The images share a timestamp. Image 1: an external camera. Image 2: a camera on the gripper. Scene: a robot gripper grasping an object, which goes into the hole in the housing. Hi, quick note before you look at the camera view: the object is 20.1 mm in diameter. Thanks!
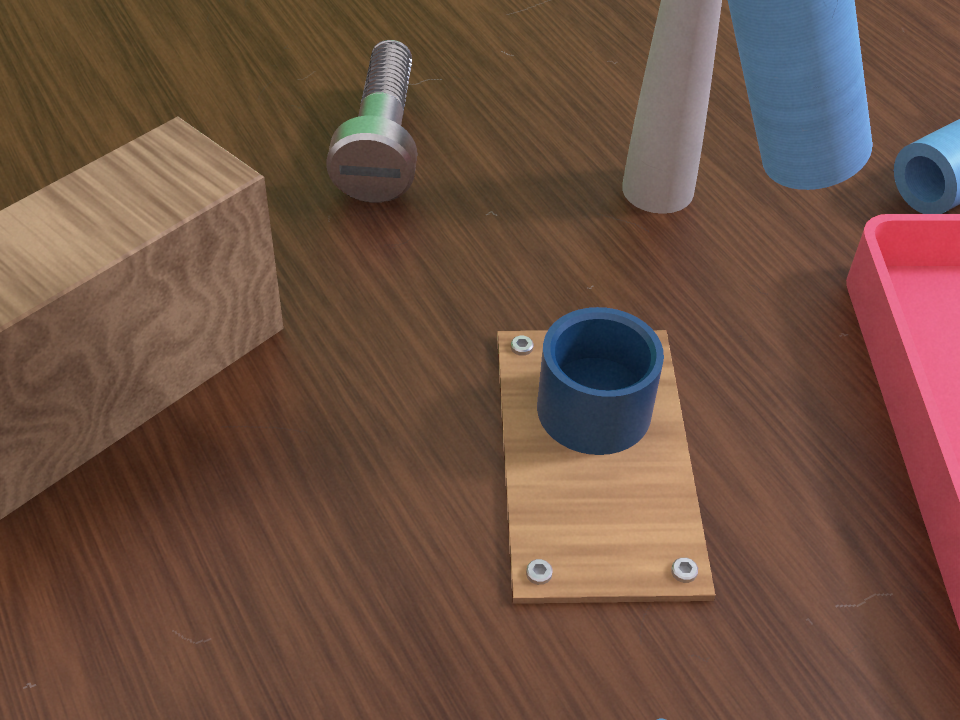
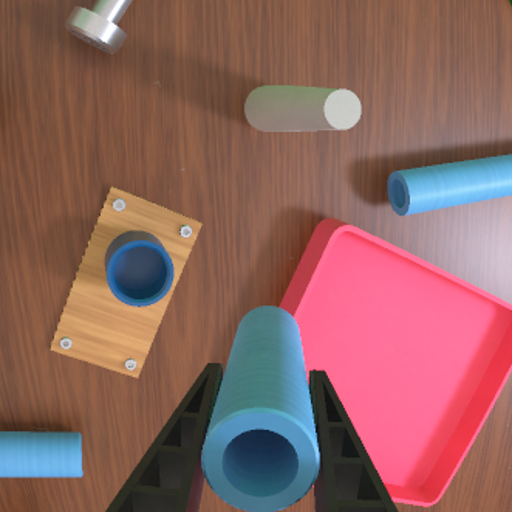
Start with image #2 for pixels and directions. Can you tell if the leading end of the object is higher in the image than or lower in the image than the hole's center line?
Lower

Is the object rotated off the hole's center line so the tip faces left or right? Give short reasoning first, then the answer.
Tip at x=268, y=336
50 mm back along its center line: x=265, y=387
If it were straight, that would be at x=331, y=410
The difference has a component of 63.1 px left
At about 4.0 px/mm, that's 63.1 / 4.0 = 15.8 mm
Its tail end leans asin(15.8 / 50) = 18° that way, so its tip points right
Final answer: Right

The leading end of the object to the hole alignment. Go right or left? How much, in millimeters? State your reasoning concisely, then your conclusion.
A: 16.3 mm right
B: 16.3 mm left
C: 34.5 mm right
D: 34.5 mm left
Tip at x=268, y=336, hole at x=140, y=274
Gap along the axis ≈ 48.8 mm
Pushed straight in, it lands at x=230, y=291
Its miss has a component of 89.0 px right
Scale that way ≈ 2.58 px/mm
Offset = 89.0 / 2.58 = 34.5 mm
Final answer: D

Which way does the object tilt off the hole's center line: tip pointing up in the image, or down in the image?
Down
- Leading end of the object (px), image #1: x=816, y=151
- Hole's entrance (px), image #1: x=603, y=350
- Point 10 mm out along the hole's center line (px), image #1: x=608, y=317
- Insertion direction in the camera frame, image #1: [-0.03, 0.67, 0.74]
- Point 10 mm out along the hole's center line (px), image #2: x=143, y=281
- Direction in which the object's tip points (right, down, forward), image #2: [-0.01, -0.16, 0.99]
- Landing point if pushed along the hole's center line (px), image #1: x=764, y=330
